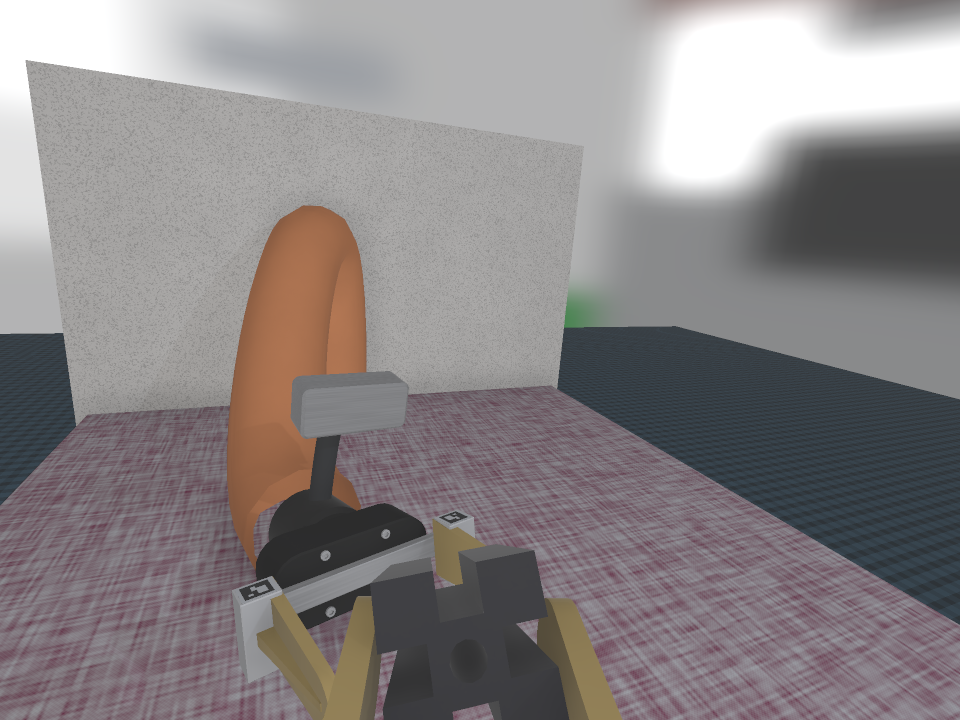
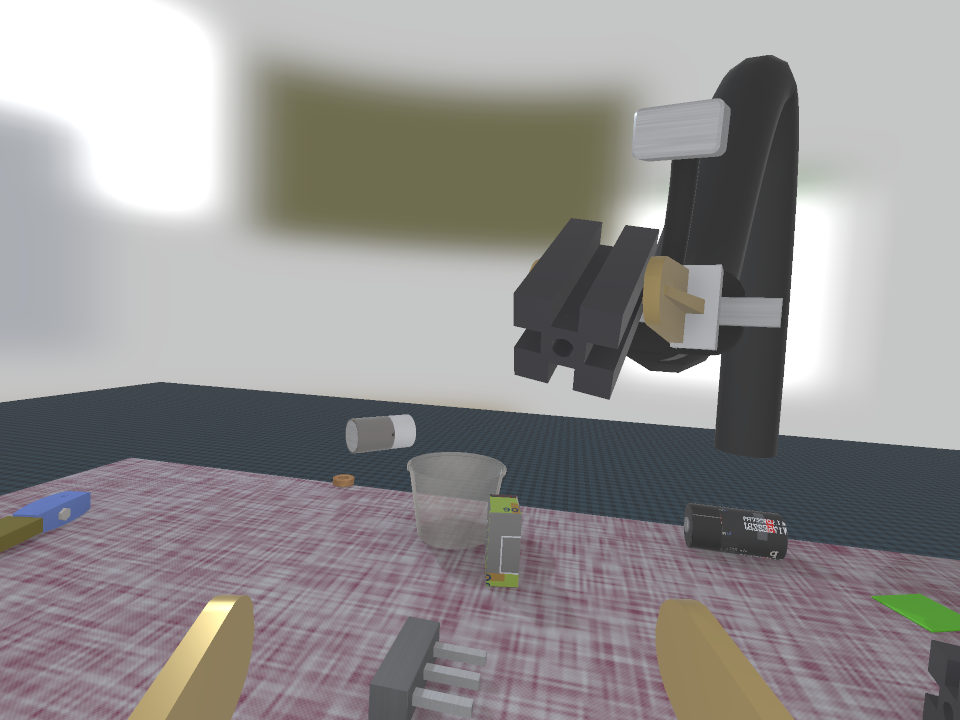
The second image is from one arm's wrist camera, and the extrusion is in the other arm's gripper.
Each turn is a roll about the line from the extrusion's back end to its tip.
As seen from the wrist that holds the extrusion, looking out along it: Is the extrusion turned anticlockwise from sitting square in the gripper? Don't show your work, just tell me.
Yes
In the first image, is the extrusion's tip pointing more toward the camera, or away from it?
Away
